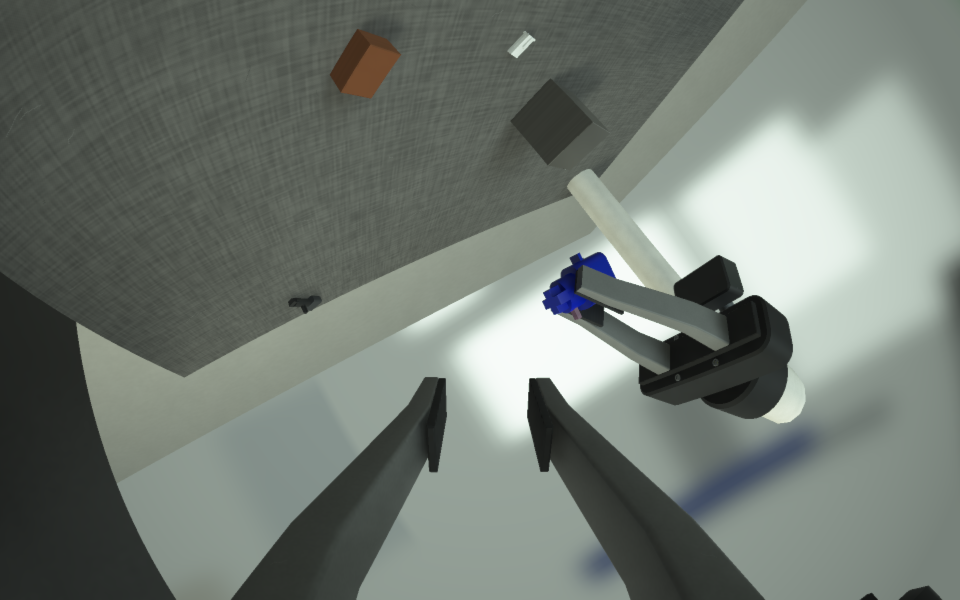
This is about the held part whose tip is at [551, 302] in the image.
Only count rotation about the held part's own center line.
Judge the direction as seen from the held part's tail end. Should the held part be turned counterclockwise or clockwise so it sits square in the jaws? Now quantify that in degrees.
clockwise, 12°
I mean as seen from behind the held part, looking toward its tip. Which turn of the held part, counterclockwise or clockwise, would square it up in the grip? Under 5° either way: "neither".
clockwise
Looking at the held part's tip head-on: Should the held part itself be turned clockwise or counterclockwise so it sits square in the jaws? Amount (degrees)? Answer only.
counterclockwise, 12°
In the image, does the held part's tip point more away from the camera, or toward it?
toward
